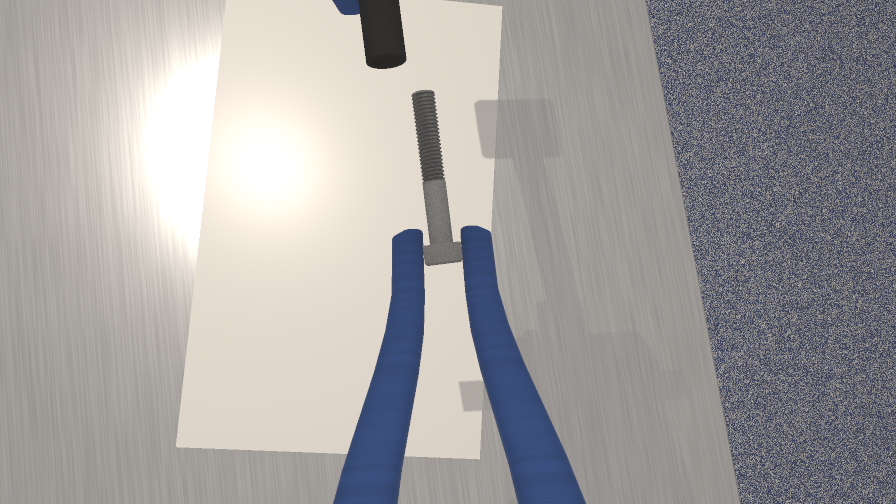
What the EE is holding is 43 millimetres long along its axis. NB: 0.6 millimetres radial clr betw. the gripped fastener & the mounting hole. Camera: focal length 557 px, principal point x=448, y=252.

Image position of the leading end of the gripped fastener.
x=422, y=93
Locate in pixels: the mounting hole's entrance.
x=386, y=61
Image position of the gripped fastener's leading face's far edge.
x=423, y=96
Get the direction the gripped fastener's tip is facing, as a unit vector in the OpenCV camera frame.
[-0.12, -0.99, 0.02]
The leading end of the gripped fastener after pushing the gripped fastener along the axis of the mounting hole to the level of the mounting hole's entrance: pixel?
x=418, y=58
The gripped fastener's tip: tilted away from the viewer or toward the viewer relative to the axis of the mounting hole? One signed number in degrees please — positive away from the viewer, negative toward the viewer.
-0.3
